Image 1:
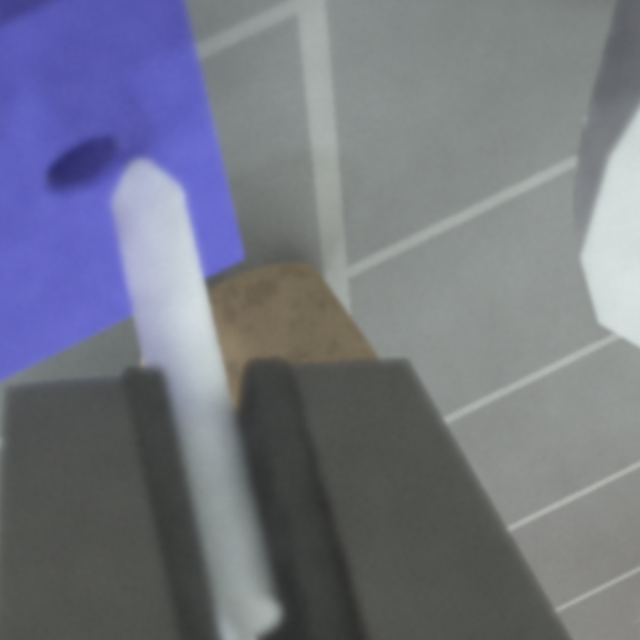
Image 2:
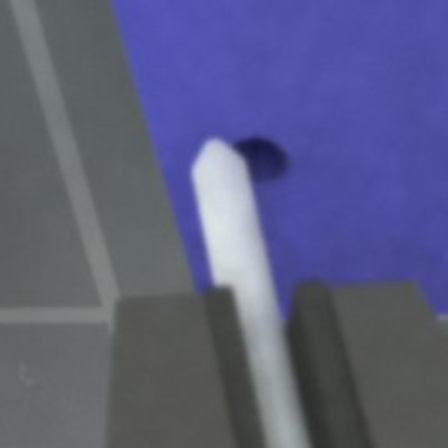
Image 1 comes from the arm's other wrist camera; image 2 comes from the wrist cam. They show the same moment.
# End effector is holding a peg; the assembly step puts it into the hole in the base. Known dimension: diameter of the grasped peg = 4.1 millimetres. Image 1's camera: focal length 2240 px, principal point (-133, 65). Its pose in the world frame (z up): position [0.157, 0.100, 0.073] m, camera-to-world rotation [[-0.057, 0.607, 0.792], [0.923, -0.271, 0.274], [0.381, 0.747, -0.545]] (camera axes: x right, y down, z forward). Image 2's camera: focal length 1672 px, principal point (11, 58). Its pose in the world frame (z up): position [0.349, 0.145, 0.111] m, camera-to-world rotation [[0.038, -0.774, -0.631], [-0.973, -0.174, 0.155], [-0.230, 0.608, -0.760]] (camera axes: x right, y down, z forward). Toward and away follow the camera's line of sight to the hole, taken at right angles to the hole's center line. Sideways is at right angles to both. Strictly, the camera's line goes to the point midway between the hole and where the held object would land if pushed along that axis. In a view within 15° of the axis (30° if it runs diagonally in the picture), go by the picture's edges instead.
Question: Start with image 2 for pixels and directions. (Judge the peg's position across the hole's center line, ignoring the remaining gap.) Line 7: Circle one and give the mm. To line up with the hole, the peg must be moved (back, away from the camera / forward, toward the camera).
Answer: Back, away from the camera, 1.2 mm
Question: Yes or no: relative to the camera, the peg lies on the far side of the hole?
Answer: No
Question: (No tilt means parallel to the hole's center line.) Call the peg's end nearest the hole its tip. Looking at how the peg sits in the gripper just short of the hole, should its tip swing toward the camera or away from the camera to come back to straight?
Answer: Its tip should swing 7° away from the camera.
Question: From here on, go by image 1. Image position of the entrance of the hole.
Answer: (85, 166)
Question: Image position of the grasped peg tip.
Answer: (139, 166)
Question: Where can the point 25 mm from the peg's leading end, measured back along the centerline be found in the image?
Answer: (221, 540)
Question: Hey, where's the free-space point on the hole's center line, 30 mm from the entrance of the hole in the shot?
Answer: (347, 631)
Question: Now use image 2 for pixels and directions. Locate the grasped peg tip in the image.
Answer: (213, 145)
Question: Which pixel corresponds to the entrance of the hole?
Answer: (257, 163)
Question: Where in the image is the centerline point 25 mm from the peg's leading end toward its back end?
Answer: (274, 424)
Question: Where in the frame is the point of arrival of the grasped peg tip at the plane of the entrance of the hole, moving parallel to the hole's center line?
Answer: (214, 142)
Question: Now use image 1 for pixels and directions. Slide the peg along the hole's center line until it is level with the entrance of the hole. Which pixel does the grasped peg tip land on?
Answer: (136, 161)
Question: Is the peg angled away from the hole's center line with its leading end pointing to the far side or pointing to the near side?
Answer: Far side
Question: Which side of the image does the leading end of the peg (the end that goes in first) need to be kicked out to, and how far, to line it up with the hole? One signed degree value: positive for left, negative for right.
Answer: 14°
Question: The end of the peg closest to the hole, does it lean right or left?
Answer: It leans right.
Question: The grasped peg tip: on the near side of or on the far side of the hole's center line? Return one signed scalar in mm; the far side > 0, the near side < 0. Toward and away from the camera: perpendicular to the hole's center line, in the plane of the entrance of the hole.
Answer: +2.6
